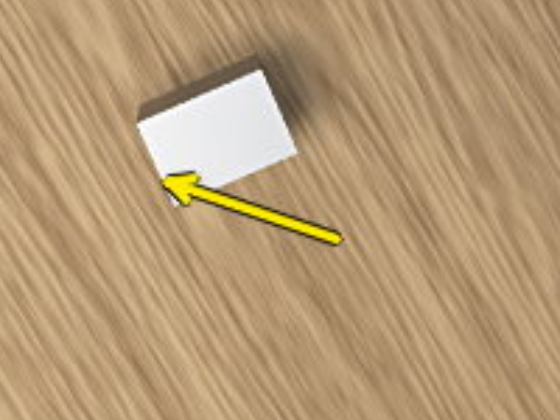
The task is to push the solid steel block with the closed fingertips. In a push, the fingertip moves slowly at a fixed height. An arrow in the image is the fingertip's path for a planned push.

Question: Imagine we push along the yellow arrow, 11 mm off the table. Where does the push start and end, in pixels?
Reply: From (336, 239) to (169, 182)

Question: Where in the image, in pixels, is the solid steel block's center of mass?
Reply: (216, 128)

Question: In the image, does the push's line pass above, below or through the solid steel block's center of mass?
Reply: Below it

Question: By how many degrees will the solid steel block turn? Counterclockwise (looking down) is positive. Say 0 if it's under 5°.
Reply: -29
